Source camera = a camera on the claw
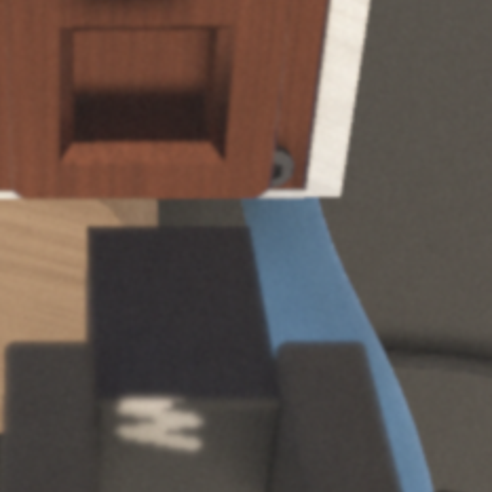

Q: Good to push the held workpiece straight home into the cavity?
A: Yes. It's lined up and straight, so guide it straight in.
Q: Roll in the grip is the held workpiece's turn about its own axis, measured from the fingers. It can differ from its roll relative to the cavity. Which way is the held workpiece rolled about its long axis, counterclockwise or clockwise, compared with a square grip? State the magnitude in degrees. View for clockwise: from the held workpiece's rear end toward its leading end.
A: 0.0°
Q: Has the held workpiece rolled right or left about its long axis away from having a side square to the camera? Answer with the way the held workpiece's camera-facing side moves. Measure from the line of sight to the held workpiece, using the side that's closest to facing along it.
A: Right
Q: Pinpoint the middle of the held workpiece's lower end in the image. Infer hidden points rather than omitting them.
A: [164, 281]
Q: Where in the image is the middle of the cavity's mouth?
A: [144, 97]
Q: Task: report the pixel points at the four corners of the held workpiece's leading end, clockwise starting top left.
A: [91, 226], [243, 226], [232, 332], [90, 332]
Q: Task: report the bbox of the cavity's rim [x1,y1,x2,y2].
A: [73, 38, 219, 152]
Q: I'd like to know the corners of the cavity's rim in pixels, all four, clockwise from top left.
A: [74, 40], [219, 38], [210, 151], [73, 152]
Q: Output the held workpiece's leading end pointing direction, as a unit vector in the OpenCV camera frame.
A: [0.03, -0.58, 0.81]
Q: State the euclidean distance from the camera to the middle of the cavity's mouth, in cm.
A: 15.3 cm
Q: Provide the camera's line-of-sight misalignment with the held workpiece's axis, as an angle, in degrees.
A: 44.1°
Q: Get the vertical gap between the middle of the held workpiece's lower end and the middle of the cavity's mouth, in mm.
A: 28.1 mm
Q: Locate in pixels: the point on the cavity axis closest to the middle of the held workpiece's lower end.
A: [164, 281]
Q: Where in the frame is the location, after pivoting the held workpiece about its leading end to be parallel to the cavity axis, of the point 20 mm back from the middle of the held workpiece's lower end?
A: [183, 457]
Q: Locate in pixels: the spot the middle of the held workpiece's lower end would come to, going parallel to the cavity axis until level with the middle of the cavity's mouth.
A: [144, 97]
